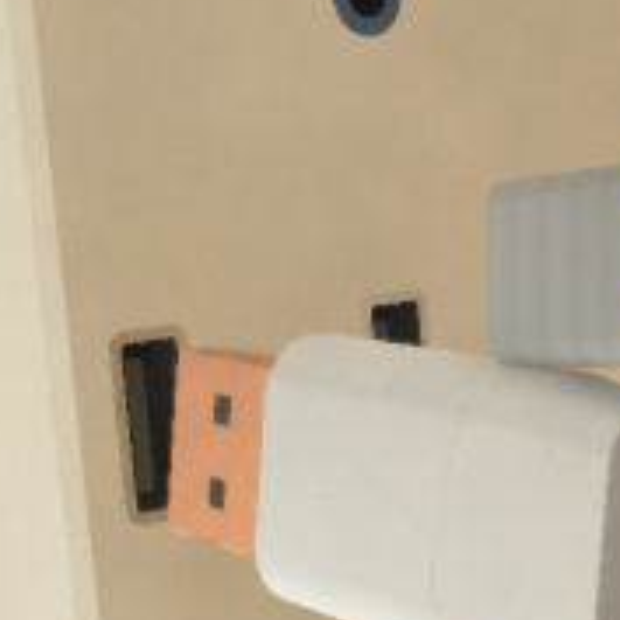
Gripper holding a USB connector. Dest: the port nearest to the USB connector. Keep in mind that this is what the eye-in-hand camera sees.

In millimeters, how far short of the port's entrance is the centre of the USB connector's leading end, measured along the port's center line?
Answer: 10 mm
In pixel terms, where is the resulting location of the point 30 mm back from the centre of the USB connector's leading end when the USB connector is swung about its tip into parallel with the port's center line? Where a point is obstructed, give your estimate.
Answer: (508, 476)
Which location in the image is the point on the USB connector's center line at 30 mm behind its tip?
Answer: (515, 518)
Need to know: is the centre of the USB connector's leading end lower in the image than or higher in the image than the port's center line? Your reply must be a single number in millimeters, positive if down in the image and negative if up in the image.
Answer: 1
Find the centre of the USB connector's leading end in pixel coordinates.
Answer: (199, 438)
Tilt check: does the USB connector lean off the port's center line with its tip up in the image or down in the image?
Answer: Up
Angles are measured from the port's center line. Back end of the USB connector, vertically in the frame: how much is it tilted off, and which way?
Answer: 4°, down
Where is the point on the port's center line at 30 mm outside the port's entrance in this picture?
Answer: (426, 455)
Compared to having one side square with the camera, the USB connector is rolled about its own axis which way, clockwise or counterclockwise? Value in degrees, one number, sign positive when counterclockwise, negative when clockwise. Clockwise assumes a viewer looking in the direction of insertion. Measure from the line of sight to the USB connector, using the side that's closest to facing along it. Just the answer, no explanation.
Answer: 13
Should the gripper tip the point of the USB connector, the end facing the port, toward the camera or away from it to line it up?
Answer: Away from it
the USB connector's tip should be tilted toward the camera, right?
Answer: no
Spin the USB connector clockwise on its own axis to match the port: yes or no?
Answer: No
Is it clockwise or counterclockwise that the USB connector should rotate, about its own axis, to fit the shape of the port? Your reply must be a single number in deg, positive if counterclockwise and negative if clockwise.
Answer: 8
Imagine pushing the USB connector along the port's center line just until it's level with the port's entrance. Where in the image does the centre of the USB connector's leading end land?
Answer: (124, 429)
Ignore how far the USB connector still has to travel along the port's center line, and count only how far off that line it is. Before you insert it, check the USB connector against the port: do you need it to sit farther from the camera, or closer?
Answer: Farther
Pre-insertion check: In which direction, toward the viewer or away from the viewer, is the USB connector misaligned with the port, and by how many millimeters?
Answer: Toward the viewer, 3 mm
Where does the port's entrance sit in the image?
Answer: (156, 424)
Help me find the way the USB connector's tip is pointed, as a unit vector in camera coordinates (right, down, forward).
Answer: [-0.55, -0.12, 0.83]
